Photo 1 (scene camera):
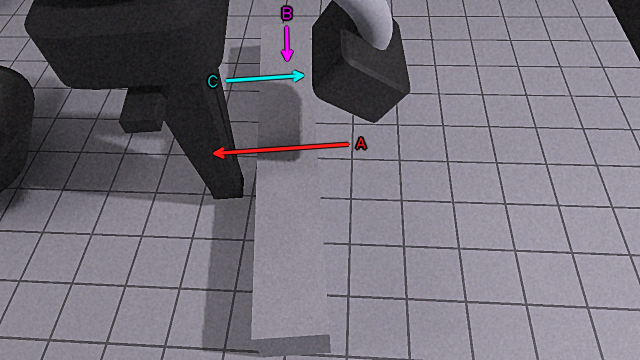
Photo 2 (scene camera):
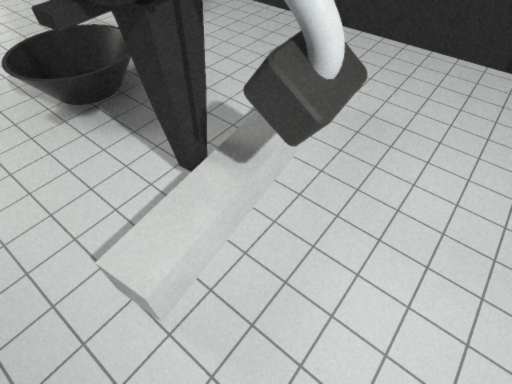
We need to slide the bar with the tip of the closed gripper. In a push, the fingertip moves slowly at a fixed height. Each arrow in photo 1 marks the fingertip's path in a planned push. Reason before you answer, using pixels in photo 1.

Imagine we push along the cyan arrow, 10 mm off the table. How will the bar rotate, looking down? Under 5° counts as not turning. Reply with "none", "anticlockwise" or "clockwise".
Center of mass: (289, 158)
Path: (226, 80) to (302, 75)
Looking along the push, its line passes 73 mm left of the center of mass.
Pushing on the left turns it clockwise.
Answer: clockwise
